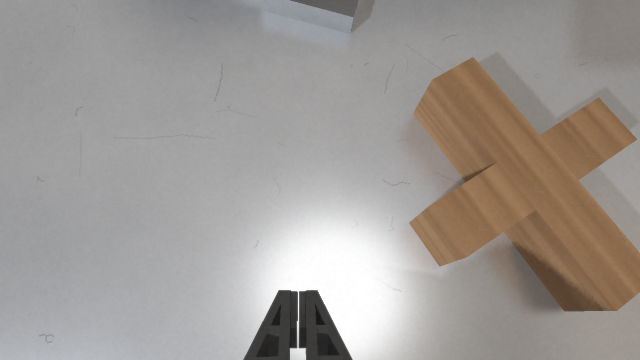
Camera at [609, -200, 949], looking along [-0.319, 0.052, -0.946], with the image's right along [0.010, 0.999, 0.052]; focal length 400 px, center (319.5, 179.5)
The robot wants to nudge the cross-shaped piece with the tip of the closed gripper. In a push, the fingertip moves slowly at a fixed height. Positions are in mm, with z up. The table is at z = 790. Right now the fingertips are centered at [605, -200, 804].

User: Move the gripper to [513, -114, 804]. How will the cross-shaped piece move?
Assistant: It slides, and turns clockwise by about 50° (seen from above).
